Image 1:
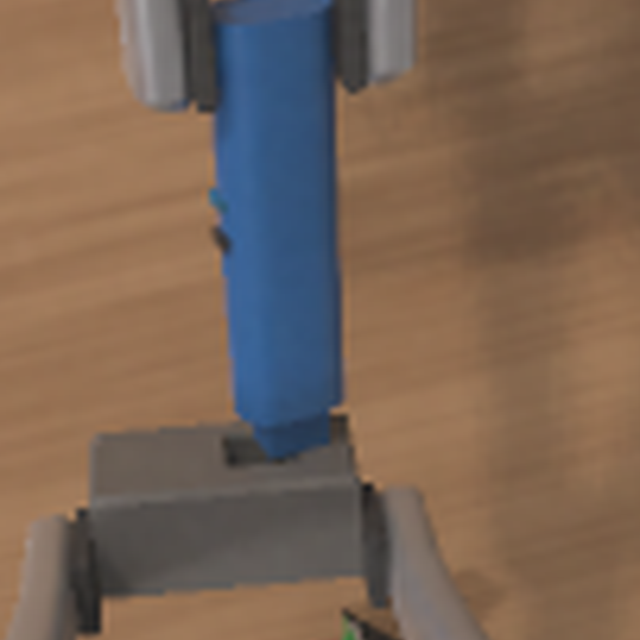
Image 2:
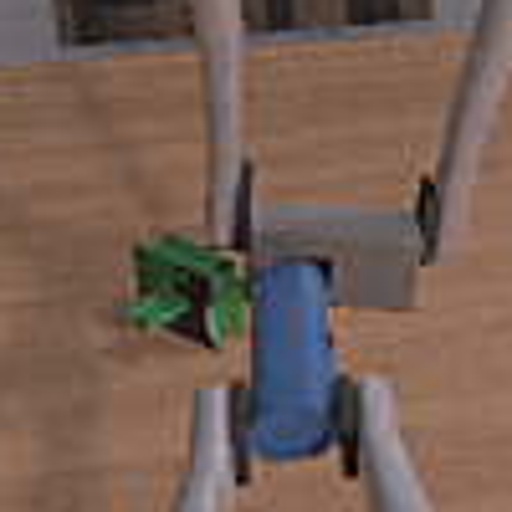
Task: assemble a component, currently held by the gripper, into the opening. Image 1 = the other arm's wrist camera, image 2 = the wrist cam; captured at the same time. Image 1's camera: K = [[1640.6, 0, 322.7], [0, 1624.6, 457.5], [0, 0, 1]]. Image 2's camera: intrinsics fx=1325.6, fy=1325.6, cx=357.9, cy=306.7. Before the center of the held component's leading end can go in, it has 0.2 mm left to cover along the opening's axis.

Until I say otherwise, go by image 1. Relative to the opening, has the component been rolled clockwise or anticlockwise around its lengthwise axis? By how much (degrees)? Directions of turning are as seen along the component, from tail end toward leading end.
Unclear from this view: probably between 10° anticlockwise and 41° anticlockwise. A closer look or another angle would help.

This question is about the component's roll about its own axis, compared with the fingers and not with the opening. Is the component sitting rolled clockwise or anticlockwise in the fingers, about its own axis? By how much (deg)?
Can't tell exactly from this view: probably between 13° clockwise and 18° anticlockwise. A closer look or another angle would help.

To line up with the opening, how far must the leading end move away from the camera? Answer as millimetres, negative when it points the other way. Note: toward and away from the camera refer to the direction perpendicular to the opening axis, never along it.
-0.7

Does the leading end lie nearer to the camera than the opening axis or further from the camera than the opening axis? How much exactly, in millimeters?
0.7 mm further

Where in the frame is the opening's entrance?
(262, 447)

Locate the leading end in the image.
(291, 441)

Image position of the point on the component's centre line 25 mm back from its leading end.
(282, 269)

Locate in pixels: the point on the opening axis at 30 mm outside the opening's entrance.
(247, 240)

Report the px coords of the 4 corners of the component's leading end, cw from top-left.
(255, 438), (311, 423), (328, 444), (271, 460)

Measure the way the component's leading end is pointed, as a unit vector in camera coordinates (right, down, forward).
[0.03, 0.82, 0.57]

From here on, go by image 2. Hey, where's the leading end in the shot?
(286, 274)

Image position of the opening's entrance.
(306, 273)

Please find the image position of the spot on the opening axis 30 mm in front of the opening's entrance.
(313, 345)

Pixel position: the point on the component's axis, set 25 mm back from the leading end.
(289, 336)

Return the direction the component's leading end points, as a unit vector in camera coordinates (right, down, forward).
[-0.07, -0.46, 0.89]

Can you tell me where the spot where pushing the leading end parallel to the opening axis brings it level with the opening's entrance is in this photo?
(286, 274)

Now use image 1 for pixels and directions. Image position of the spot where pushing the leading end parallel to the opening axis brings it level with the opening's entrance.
(291, 442)

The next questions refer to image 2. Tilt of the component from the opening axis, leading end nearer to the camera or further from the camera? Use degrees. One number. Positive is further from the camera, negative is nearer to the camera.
-1
